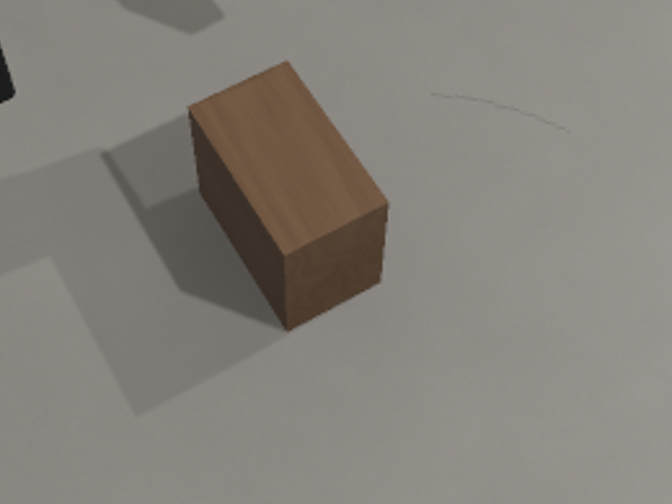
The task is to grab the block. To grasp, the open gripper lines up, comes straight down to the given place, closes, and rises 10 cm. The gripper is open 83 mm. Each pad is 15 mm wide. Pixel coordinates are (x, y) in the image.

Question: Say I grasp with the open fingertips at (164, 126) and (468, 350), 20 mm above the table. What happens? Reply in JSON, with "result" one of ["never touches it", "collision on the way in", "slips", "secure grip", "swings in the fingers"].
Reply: {"result": "secure grip"}
